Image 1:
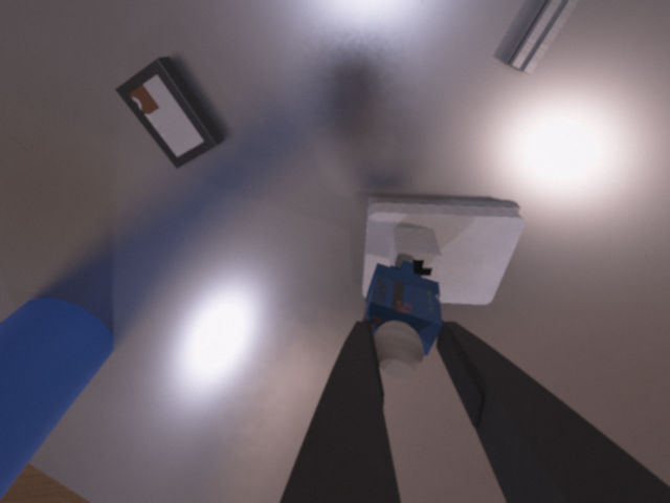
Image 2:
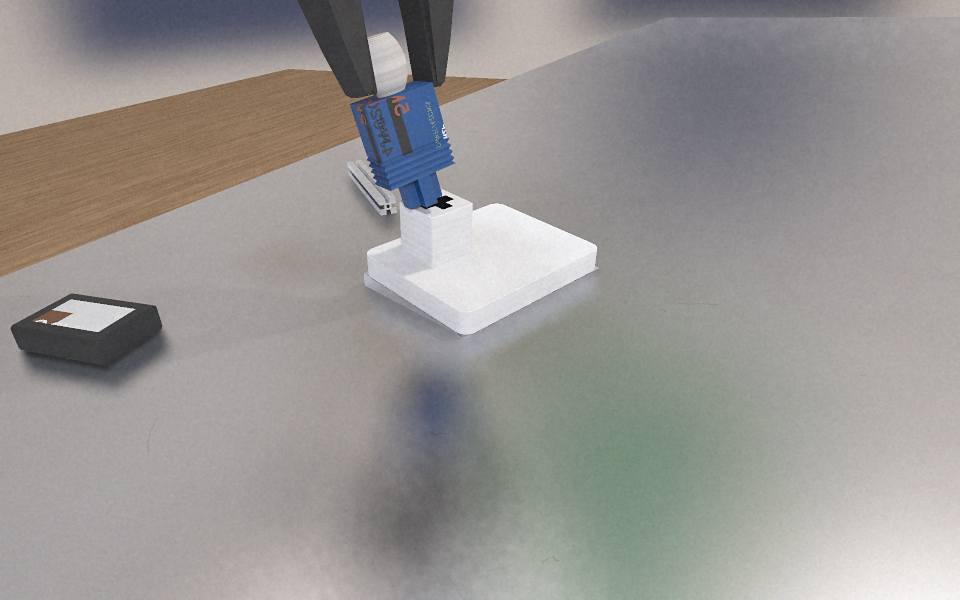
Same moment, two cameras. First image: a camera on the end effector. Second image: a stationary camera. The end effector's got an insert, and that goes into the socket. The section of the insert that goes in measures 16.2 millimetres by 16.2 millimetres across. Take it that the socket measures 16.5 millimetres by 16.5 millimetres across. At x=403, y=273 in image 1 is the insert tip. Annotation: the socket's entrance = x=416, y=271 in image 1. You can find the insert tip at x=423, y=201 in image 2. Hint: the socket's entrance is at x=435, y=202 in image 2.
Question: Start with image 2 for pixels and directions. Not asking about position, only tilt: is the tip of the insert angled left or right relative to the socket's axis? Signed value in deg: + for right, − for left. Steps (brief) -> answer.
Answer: Tip at x=423, y=201
50 mm back along its center line: x=388, y=85
If it were straight, that would be at x=420, y=83
The difference has a component of 32.3 px left
At about 2.55 px/mm, that's 32.3 / 2.55 = 12.7 mm
Its tail end leans asin(12.7 / 50) = 15° that way, so its tip points right
Answer: 15
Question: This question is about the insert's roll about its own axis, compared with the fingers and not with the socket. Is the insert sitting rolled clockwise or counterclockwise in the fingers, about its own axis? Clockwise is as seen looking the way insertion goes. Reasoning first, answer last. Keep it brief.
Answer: Across its tip, its midline runs from x=408, y=208 to x=438, y=195
Square in the fingers, that would run from x=410, y=209 to x=436, y=194
So it's rolled about 13° clockwise
Answer: Clockwise
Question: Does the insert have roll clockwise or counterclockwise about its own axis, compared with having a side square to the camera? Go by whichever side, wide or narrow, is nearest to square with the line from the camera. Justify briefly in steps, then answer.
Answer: Across its tip, its midline runs from x=408, y=208 to x=438, y=195
Square to the camera, that would run from x=406, y=206 to x=440, y=196
So it's rolled about 22° counterclockwise
Answer: Counterclockwise
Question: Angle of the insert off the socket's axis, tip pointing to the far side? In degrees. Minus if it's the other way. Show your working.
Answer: If it were straight, the insert would be seen about 67° from end-on
It's seen about 71° from end-on
Its tail end leans 71 - 67 = 4° to the far side, so its tip points to the near side
Answer: -4
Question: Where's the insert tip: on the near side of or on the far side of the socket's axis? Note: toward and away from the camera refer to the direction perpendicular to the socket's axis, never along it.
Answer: Near side
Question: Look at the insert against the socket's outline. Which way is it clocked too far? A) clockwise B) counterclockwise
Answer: A
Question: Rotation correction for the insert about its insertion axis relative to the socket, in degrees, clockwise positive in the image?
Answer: -11
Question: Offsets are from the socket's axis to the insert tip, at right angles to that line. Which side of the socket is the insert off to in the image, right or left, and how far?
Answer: Left, 5.3 mm
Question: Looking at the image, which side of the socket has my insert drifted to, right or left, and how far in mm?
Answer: Left, 5.3 mm
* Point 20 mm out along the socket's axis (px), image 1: x=421, y=298
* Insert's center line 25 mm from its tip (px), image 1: x=401, y=299
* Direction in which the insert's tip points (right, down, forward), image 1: [0.22, -0.43, 0.88]
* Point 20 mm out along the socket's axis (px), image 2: x=435, y=158
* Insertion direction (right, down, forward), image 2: [-0.02, 0.85, 0.53]
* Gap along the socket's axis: 2.1 mm
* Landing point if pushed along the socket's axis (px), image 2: x=423, y=206
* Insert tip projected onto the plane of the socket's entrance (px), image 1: x=403, y=271
